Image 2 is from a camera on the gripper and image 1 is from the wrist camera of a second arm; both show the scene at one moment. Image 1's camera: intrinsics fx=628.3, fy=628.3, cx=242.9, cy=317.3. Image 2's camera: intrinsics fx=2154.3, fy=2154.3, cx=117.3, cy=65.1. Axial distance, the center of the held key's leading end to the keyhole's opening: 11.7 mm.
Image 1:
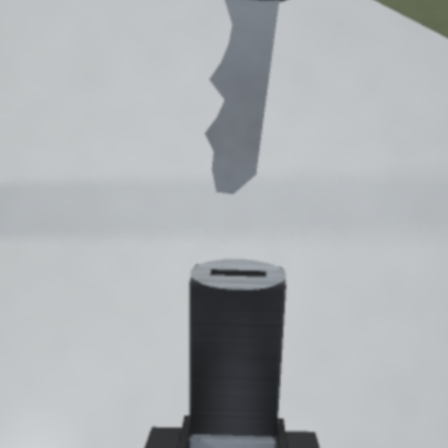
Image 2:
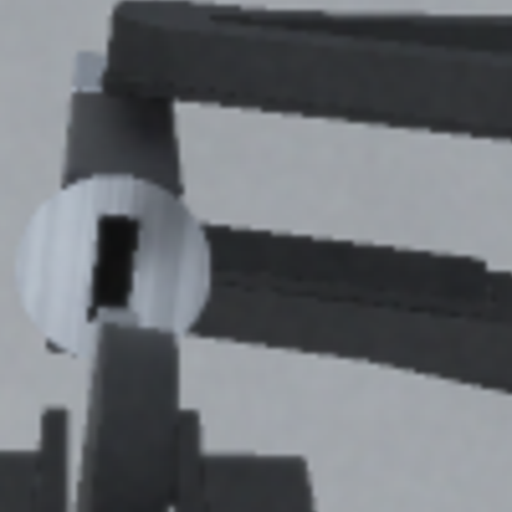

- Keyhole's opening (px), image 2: (113, 269)
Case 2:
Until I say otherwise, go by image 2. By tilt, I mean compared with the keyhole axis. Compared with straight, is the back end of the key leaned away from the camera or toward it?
Toward the camera
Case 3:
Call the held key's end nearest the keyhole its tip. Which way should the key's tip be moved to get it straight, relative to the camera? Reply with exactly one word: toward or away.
toward
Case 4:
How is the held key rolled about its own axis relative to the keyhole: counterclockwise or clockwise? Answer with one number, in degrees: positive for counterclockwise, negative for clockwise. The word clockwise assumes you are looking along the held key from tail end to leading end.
-1
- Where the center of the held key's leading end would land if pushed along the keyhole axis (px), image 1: (223, 273)
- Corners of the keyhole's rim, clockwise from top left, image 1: (211, 269), (266, 271), (266, 277), (209, 275)
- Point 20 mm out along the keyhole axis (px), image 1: (242, 128)
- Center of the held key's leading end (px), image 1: (225, 191)
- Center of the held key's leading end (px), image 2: (110, 356)
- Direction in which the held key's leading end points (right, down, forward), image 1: [-0.13, 0.92, 0.38]
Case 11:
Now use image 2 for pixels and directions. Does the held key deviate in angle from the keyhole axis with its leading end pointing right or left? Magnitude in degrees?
Left, 1 degree
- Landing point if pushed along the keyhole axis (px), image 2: (111, 298)
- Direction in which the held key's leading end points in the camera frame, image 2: [-0.01, -0.13, 0.99]
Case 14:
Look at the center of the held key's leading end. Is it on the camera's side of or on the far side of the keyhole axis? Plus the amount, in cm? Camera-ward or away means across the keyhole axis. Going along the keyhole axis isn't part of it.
Far side, 0.21 cm
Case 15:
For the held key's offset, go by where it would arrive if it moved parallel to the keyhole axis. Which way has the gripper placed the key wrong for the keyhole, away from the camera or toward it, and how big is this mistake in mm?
Away from the camera, 2.1 mm.
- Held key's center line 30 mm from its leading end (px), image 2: (114, 508)
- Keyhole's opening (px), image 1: (238, 273)
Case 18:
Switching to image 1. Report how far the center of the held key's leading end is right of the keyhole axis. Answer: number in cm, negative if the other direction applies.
-0.21
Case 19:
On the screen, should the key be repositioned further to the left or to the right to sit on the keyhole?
It should be repositioned further to the right.
